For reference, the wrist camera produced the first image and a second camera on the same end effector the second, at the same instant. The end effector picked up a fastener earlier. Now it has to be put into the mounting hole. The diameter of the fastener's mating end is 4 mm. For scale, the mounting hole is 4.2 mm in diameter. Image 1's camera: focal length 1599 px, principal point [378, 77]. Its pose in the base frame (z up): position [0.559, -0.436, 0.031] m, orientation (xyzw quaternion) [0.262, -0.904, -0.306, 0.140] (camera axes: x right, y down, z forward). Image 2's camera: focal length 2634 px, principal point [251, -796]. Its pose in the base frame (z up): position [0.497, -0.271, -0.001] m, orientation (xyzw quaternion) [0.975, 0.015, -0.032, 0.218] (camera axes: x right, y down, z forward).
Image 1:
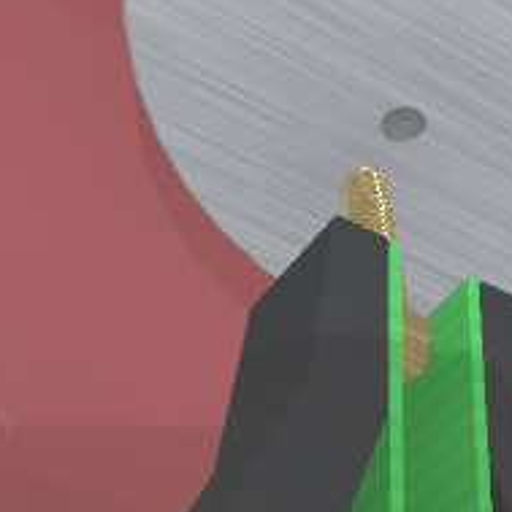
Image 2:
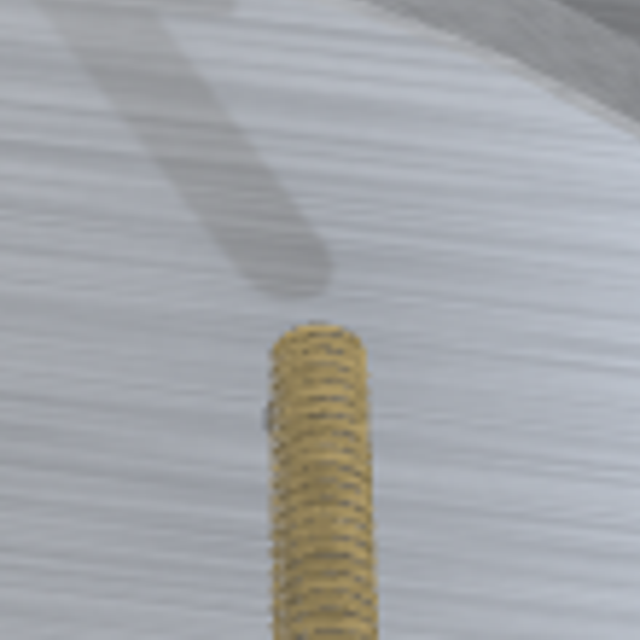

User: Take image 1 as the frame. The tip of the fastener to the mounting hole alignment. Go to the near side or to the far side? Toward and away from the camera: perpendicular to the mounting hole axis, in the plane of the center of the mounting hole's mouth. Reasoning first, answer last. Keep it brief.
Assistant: Image 1: leading end at [365, 183], mounting hole at [403, 124]
Image 2: leading end at [318, 351], mounting hole at [313, 420]
Let g be the gap along the axis, d the offset away from image 1's camera, and s the offset to the right in image 1
s ≈ -4.3 mm
In image 1 it looks 4.9 mm out along the axis: 0.66 g + 0.75 d + 0.02 s = 4.9
In image 2 it looks -2.5 mm out along the axis: 0.77 g - 0.48 d + 0.42 s = -2.5
Solving: g = 2.1 mm, d = 4.8 mm
Final answer: near side
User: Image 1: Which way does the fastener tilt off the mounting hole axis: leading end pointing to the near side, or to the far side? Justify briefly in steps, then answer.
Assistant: Leading end at [365, 183]
10 mm back along its center line: [375, 250]
If it were straight, that would be at [374, 261]
The difference has a component of 10.5 px to the near side
At about 8.04 px/mm, that's 10.5 / 8.04 = 1.3 mm
Its back end leans asin(1.3 / 10) = 7° that way, so its leading end points to the far side
Final answer: far side
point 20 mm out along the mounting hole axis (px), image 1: [428, 283]
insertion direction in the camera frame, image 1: [-0.09, -0.63, 0.77]
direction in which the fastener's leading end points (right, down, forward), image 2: [0.00, -0.52, 0.85]
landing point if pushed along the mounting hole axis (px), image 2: [320, 310]
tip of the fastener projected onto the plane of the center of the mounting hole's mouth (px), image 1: [363, 168]
